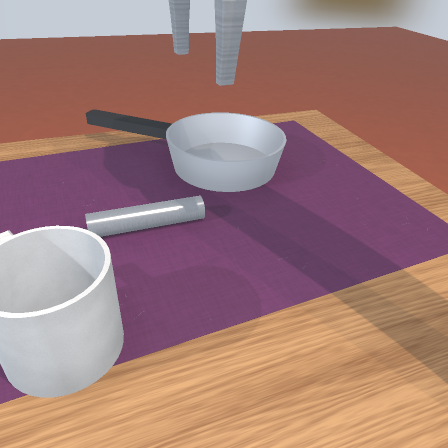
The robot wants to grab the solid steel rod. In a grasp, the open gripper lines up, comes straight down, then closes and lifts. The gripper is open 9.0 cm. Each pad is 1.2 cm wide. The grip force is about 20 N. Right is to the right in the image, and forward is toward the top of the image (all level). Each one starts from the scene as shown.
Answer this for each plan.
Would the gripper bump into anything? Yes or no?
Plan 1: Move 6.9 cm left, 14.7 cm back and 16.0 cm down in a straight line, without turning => Yes
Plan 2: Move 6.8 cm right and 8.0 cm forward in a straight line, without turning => No
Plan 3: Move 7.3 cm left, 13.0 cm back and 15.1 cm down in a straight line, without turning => Yes
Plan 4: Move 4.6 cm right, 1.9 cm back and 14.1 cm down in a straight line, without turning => No
